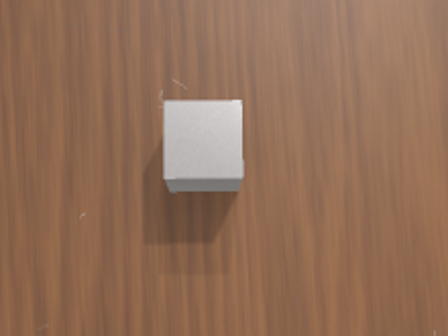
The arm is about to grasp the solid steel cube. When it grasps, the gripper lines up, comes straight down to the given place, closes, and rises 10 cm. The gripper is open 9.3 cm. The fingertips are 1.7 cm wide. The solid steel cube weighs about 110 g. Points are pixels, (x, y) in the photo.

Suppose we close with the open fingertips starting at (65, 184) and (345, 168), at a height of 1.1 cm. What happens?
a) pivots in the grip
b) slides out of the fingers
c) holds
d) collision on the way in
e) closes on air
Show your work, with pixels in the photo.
Way in: clear.
The fingers overlap it by 1.4 cm from their tips.
Width at the pads: 2.4 cm
Once gripped, the pads press on it head-on.
Weight: about 110 g
Center of mass: (203, 149), 0.8 cm horizontally from the middle of where it's gripped
The pads can hold that.
Answer: c
